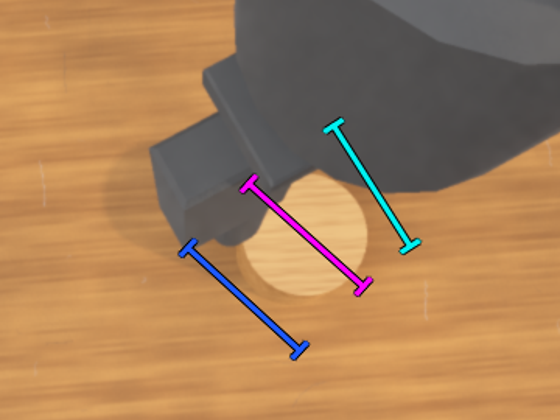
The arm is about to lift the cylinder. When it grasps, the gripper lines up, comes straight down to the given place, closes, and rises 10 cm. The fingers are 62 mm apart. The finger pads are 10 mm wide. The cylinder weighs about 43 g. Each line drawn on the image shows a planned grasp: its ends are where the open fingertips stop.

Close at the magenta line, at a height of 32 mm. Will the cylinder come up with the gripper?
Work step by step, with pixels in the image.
Open fingertips: (248, 183) and (363, 286)
Way in: clear.
The fingers overlap it by 5 mm from their tips.
Width at the pads: 48 mm
Once gripped, the pads press on it head-on.
Weight: about 43 g
Center of mass: (297, 242), 2 mm horizontally from the middle of where it's gripped
The pads can hold that.
Answer: Yes
